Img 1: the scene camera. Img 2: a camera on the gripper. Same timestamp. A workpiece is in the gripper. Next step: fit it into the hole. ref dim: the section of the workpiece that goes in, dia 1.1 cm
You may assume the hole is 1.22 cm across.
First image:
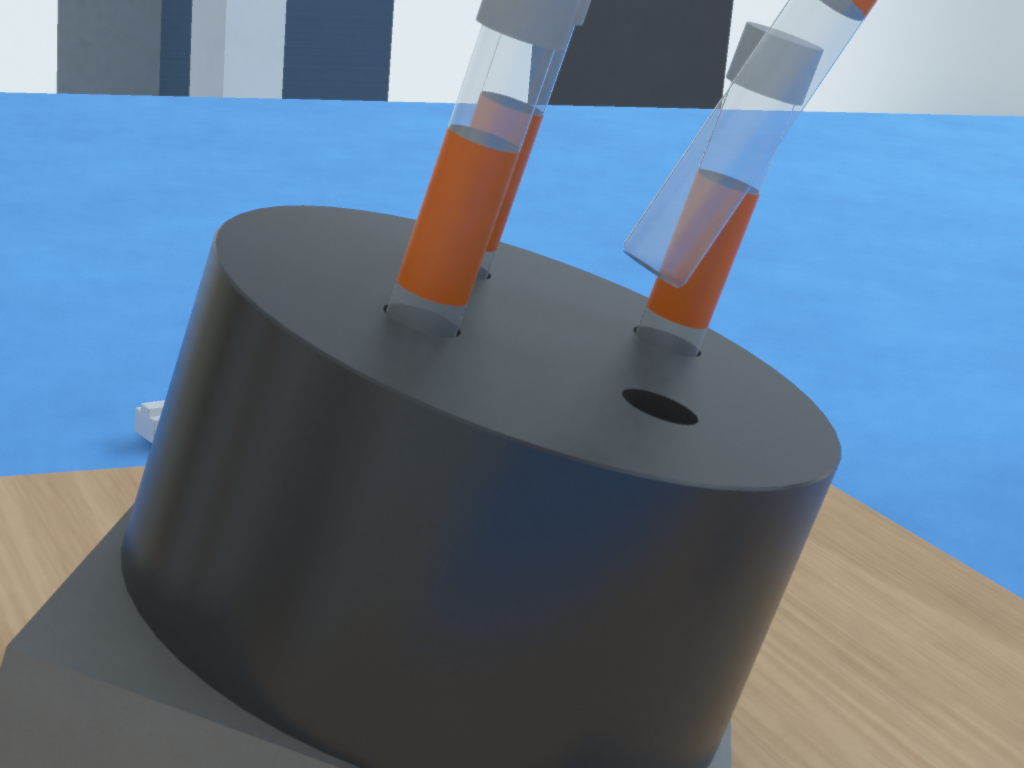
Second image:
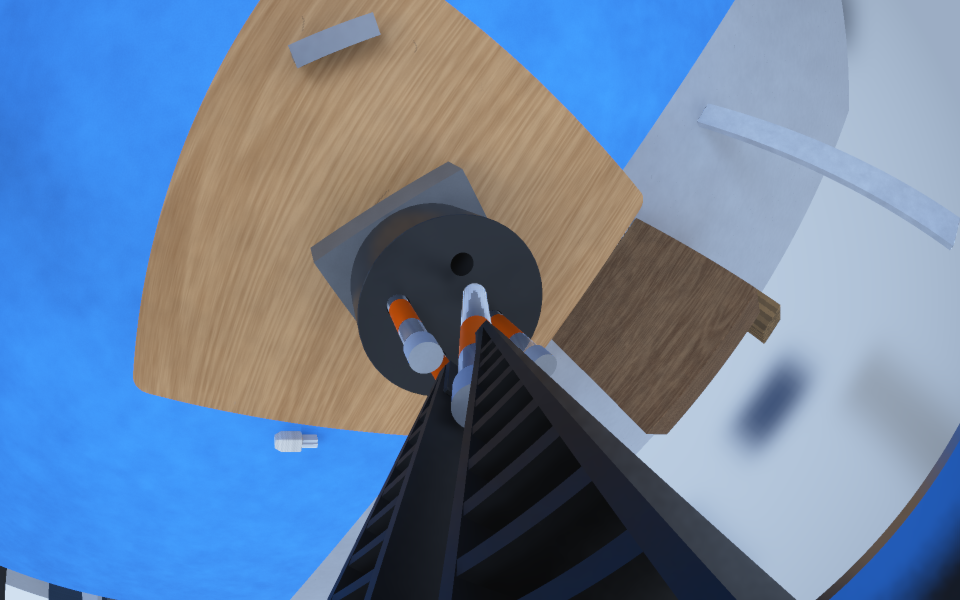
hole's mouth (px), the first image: (660,406)
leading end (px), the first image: (650,269)
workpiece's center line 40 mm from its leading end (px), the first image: (802,45)
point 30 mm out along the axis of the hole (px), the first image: (732,220)
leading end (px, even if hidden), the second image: (474,294)
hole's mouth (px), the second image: (462,264)
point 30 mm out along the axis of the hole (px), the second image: (485,281)
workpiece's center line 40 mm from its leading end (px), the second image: (476,322)
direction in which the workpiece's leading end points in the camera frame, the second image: [-0.03, -0.27, 0.96]
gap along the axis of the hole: 18.1 mm
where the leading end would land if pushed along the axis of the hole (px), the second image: (461,282)
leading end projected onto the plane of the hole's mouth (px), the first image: (609,378)
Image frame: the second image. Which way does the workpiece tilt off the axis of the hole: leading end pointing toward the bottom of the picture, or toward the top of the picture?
down
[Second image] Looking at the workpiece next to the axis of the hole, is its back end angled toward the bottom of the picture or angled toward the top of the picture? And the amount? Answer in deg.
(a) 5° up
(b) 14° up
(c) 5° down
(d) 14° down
a
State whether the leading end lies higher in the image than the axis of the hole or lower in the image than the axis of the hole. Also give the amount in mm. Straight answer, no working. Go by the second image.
lower, 9.7 mm
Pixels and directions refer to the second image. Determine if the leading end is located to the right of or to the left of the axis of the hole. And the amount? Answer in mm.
left, 0.5 mm
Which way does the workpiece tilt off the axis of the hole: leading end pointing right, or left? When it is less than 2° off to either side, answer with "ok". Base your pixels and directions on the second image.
right
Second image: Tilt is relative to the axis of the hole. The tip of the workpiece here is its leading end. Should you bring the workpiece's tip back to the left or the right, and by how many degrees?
The left, 20°
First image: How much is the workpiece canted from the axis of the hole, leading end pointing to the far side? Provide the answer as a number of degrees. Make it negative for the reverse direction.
-17
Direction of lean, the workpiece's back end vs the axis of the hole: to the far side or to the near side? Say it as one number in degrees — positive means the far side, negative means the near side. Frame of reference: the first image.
17
